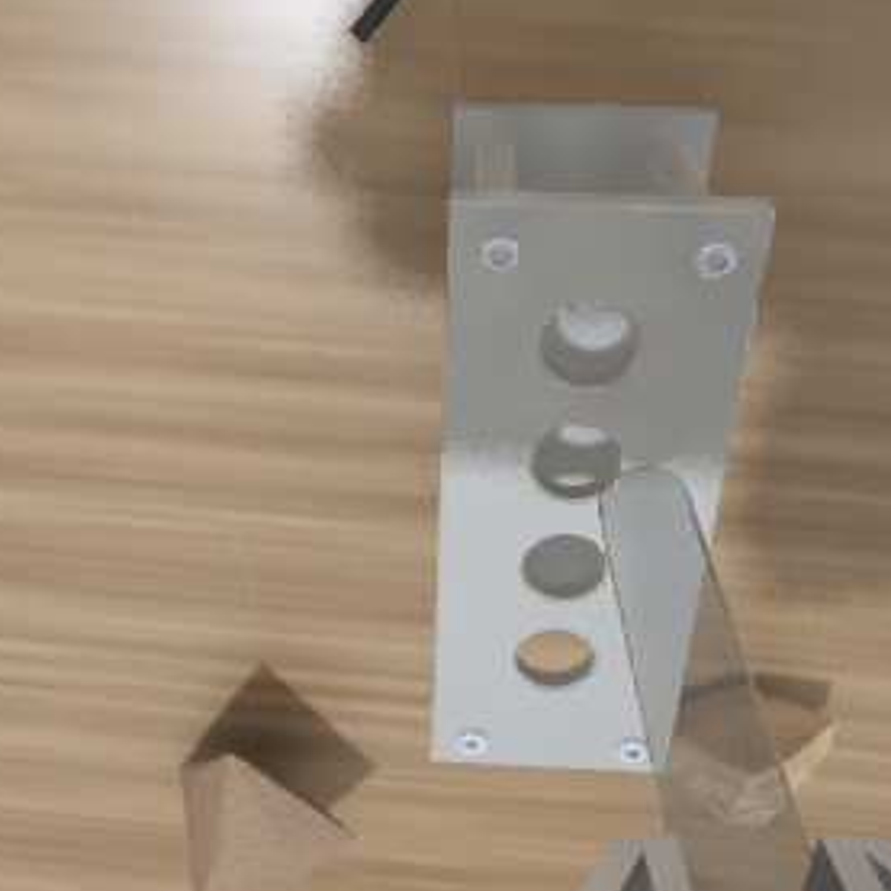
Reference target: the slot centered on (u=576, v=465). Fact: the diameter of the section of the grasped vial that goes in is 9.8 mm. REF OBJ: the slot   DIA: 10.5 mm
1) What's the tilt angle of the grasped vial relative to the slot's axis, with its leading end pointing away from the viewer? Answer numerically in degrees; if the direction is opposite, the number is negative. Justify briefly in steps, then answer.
Leading end at [642, 499]
30 mm back along its center line: [700, 710]
If it were straight, that would be at [689, 717]
The difference has a component of 6.4 px toward the viewer
At about 8.35 px/mm, that's 6.4 / 8.35 = 0.8 mm
Its rear end leans asin(0.8 / 30) = 2° that way, so its leading end points away from the viewer
Answer: 2
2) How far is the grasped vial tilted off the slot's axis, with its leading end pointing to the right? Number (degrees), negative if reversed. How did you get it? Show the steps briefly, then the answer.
Leading end at [642, 499]
30 mm back along its center line: [700, 710]
If it were straight, that would be at [689, 717]
The difference has a component of 11.3 px to the right
At about 12.25 px/mm, that's 11.3 / 12.25 = 0.9 mm
Its rear end leans asin(0.9 / 30) = 2° that way, so its leading end points to the left
Answer: -2
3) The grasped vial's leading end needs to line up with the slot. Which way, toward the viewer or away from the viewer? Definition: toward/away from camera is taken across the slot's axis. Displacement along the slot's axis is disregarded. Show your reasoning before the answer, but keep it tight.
Leading end at [642, 499], slot at [576, 465]
Gap along the axis ≈ 10.9 mm
Pushed straight in, it lands at [629, 442]
Its miss has a component of 14.7 px toward the viewer
Scale that way ≈ 7.01 px/mm
Offset = 14.7 / 7.01 = 2.1 mm
Answer: away
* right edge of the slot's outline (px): [621, 458]
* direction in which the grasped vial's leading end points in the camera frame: [0.04, -0.49, 0.87]
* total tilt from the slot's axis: 2 degrees
